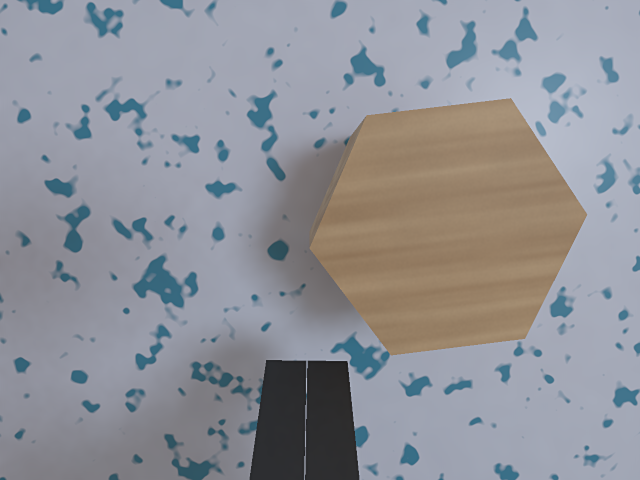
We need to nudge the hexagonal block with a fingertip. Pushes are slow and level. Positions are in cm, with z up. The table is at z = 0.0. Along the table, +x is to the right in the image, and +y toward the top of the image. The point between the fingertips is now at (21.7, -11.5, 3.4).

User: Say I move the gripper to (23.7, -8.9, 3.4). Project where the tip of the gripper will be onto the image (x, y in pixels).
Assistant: (385, 285)

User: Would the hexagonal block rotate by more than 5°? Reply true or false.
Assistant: false

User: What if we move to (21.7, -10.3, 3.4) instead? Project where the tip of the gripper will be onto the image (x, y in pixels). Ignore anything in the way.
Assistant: (306, 342)
